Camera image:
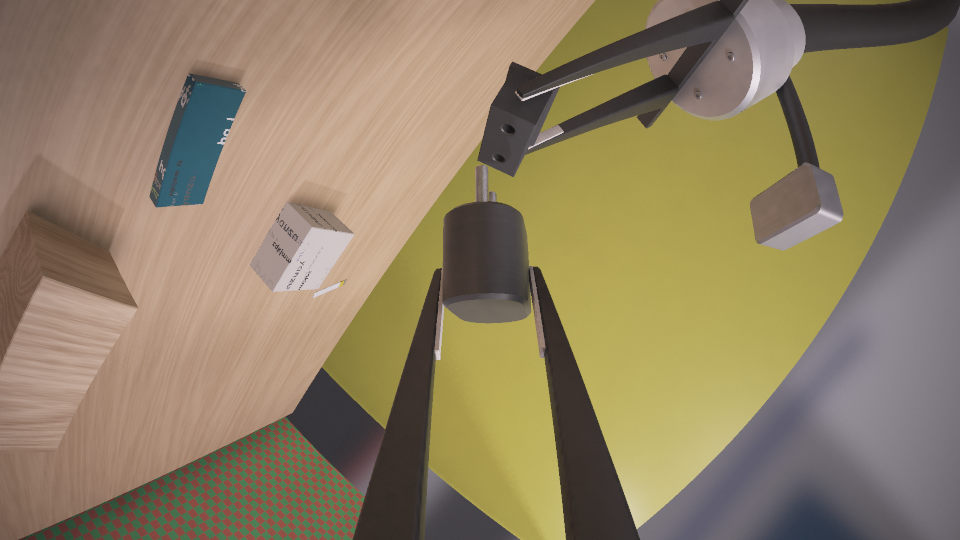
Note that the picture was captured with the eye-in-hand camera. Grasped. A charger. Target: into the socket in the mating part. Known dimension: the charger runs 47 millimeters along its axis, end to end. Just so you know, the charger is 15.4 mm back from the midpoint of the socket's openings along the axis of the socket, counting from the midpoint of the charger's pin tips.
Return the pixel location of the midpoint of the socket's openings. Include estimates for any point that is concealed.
(503, 144)
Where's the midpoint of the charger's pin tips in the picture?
(486, 181)
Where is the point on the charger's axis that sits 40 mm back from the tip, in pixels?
(489, 291)
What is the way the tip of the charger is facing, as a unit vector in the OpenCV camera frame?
[-0.02, -0.95, 0.30]
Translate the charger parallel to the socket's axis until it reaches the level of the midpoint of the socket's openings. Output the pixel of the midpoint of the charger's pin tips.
(503, 149)
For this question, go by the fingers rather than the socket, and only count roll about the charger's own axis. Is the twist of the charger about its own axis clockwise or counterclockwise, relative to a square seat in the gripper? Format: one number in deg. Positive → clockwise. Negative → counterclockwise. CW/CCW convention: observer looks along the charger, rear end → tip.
-10
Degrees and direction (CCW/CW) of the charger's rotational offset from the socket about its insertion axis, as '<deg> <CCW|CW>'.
18 CCW
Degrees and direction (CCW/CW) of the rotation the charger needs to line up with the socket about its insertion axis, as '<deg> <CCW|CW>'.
18 CW
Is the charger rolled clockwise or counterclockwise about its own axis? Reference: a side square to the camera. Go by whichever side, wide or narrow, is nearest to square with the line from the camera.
counterclockwise
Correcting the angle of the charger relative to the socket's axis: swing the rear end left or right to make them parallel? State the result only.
left
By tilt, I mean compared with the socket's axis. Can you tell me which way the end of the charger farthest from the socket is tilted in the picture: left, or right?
Right
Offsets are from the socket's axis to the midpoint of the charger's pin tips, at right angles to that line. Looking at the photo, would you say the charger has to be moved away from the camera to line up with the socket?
No
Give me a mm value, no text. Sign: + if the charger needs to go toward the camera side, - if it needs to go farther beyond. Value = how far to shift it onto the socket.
2.7
